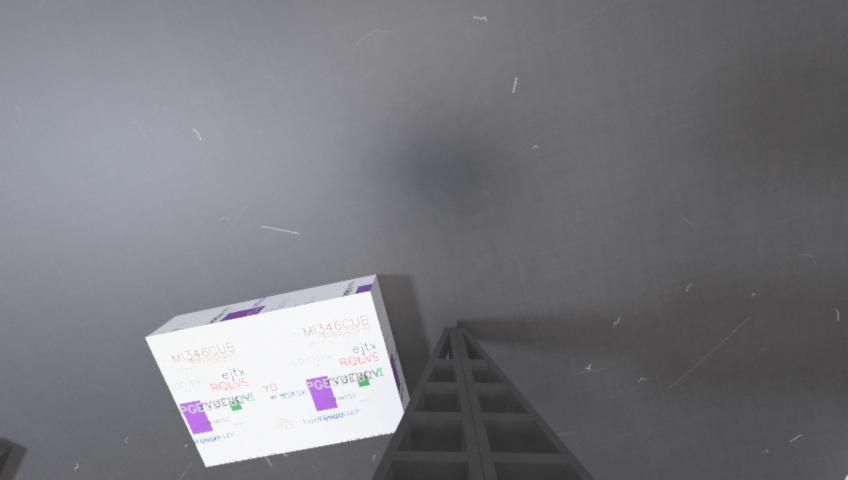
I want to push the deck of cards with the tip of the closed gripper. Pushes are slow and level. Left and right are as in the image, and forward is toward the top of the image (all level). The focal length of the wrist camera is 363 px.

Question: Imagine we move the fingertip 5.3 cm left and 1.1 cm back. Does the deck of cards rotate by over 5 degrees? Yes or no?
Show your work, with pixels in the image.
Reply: The push goes from [454, 336] to [338, 358].
In the image, it goes mostly left.
The center of mass is at [290, 371].
The push's line passes through the center of mass.
Pushing left, through the center of mass, slides it with almost no turn.
Answer: No

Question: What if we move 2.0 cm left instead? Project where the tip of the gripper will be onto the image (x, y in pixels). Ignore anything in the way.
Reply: [410, 336]
